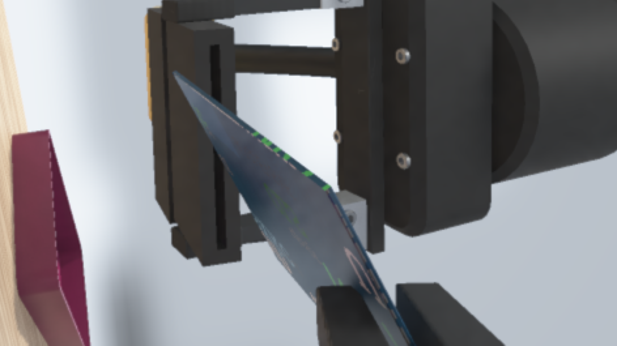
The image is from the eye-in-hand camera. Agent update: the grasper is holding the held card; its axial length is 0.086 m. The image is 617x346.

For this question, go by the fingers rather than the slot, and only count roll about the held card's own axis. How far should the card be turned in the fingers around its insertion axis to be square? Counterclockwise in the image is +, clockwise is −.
-27°
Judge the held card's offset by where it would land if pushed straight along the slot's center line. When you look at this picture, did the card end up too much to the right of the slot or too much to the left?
left
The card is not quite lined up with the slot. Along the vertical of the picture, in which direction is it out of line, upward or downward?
Upward
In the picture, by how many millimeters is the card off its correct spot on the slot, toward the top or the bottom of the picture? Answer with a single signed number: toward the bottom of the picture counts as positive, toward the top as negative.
-0.9 mm
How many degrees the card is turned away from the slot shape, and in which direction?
27° counterclockwise
